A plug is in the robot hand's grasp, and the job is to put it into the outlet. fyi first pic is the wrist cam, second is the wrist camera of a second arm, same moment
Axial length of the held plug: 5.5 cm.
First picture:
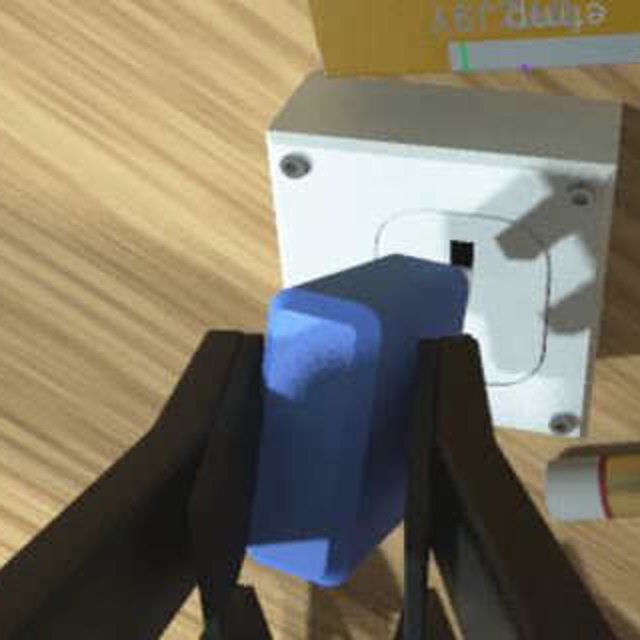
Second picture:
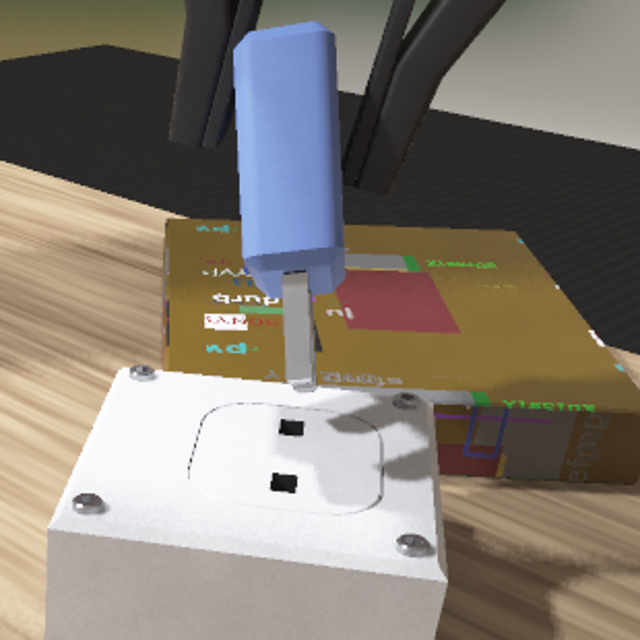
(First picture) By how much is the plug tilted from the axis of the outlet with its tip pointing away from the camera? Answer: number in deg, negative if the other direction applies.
24.7
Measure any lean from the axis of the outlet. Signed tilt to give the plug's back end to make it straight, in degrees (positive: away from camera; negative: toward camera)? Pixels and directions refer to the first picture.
+24.7°
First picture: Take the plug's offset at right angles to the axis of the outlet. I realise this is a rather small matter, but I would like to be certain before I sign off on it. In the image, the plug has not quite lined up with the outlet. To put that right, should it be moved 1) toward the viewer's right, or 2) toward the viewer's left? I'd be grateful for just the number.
2
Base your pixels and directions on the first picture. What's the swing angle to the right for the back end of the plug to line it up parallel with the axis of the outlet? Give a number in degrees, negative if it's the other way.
15.9
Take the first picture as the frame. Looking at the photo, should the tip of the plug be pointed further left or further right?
It should be pointed further left.
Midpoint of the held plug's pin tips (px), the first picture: [453, 343]
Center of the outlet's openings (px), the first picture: [461, 302]
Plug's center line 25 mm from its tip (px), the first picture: [397, 380]
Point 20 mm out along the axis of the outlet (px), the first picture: [440, 375]
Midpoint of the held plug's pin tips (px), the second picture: [302, 388]
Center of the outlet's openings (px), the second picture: [287, 454]
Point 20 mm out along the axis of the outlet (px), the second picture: [303, 348]
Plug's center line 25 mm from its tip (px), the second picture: [296, 240]
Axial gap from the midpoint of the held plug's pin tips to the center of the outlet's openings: 12 mm
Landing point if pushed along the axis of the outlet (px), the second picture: [293, 453]
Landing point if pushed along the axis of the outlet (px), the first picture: [465, 299]
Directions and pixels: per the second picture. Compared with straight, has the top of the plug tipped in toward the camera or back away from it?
It has tipped 27.1 degrees back away from the camera.
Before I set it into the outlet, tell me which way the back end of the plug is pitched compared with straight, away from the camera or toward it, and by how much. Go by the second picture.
Away from the camera by 27.1°
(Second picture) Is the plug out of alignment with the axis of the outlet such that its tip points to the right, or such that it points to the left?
Right
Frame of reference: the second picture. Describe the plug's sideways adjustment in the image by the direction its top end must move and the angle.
Right, 10.8°
